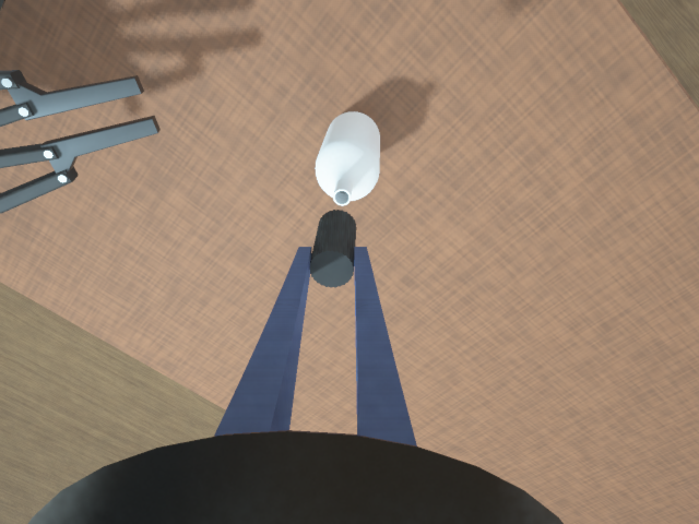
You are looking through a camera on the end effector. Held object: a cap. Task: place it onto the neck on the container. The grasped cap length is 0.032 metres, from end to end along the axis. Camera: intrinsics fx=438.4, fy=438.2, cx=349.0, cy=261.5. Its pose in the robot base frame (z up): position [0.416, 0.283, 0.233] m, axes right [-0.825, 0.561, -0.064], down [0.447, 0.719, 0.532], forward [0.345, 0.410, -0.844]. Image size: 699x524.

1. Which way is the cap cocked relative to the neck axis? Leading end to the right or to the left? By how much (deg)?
Left, 1°

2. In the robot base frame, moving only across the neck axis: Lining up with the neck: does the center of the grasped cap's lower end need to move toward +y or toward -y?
+y

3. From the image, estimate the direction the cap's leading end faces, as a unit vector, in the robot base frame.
[0.01, -0.02, -1.00]

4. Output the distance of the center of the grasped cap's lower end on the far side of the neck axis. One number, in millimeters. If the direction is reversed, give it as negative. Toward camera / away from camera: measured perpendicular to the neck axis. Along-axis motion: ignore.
-22.1

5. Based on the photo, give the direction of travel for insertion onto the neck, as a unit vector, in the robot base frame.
[0.00, 0.00, -1.00]

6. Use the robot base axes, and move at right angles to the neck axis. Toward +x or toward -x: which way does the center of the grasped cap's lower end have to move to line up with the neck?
+x
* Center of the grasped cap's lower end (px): (337, 226)
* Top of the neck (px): (341, 197)
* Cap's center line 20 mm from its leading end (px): (333, 251)
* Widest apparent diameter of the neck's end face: 18 px
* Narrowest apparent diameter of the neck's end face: 16 px
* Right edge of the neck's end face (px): (350, 199)
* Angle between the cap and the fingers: 5°
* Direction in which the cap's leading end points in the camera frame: [0.04, -0.54, 0.84]
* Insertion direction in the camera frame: [0.06, -0.53, 0.84]
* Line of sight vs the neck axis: 24°
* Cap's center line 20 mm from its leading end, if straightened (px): (332, 251)
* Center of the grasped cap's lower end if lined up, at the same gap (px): (328, 270)
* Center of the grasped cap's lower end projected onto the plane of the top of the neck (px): (349, 162)
